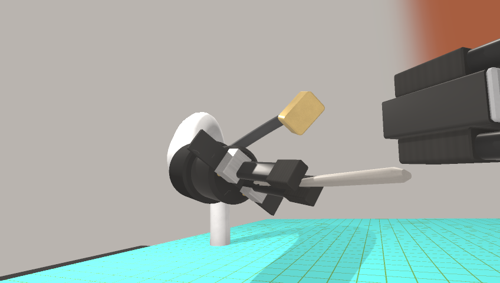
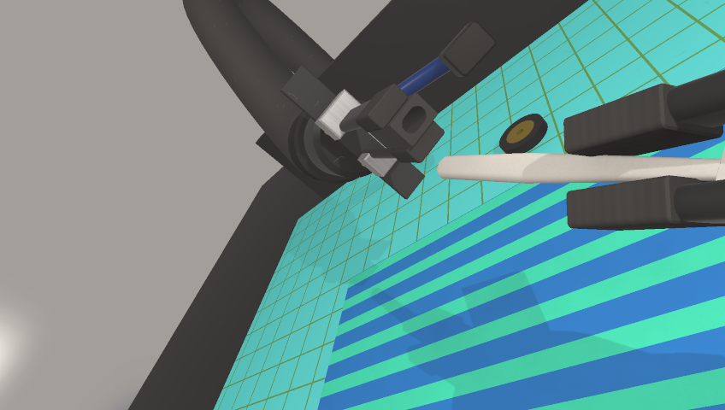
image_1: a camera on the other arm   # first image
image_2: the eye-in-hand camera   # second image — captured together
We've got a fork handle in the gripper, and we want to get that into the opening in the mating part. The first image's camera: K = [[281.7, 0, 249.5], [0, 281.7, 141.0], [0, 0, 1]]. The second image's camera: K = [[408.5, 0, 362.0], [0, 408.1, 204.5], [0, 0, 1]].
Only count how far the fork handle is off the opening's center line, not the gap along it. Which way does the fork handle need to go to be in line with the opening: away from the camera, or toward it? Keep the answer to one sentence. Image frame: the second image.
It needs to go toward the camera.

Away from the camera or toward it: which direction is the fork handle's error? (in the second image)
Away from the camera.

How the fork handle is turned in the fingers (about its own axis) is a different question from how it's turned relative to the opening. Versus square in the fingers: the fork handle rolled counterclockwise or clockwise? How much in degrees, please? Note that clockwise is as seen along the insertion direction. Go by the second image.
clockwise, 12 degrees

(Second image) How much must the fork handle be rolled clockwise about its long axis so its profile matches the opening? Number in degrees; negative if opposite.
23

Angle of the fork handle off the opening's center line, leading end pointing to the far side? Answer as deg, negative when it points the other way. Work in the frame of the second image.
-6

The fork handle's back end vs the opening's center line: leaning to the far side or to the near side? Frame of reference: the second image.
far side
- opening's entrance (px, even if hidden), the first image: (402, 121)
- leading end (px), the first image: (406, 174)
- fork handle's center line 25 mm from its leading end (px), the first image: (363, 177)
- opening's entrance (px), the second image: (414, 119)
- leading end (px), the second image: (440, 167)
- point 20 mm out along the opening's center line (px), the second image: (433, 115)
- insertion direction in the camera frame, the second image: [-0.26, -0.11, 0.96]
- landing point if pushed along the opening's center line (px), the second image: (431, 167)
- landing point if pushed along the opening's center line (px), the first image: (426, 174)
